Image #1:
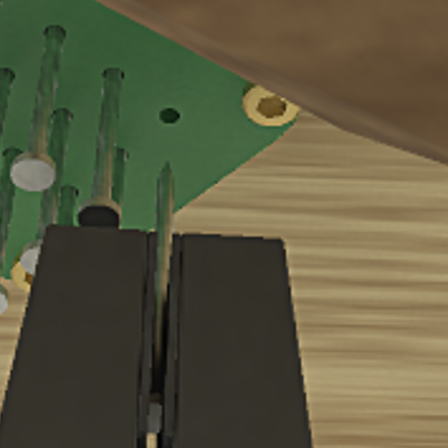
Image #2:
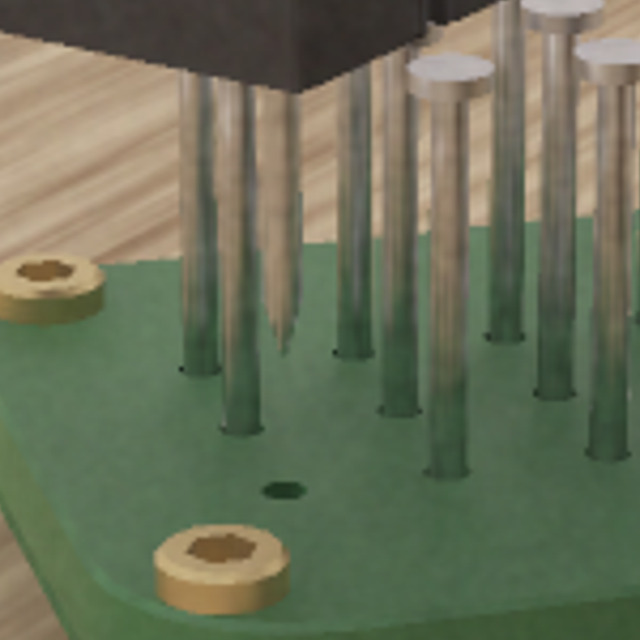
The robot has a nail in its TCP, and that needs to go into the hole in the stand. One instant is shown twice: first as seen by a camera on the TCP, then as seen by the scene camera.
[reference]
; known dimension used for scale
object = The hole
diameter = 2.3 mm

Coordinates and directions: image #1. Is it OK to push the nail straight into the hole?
Yes. It's lined up and straight, so guide it straight in.
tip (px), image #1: [167, 162]
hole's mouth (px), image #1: [169, 116]
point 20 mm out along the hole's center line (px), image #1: [162, 256]
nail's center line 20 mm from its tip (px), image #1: [158, 315]
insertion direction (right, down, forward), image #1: [0.00, -0.54, 0.84]
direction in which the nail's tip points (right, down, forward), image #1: [0.01, -0.54, 0.84]
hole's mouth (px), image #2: [284, 490]
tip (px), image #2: [283, 355]
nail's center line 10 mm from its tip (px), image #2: [281, 157]
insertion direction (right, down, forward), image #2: [0.02, 0.91, 0.42]
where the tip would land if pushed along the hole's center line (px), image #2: [284, 490]
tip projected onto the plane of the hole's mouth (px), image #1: [169, 116]
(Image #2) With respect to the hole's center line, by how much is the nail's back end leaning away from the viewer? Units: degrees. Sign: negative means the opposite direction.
0
